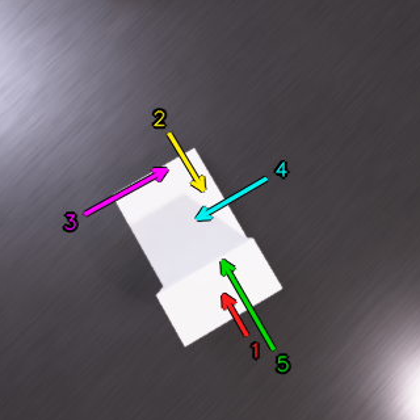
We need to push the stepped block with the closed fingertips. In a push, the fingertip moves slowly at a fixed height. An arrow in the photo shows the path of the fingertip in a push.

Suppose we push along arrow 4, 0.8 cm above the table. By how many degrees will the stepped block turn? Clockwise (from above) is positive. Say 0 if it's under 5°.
-24
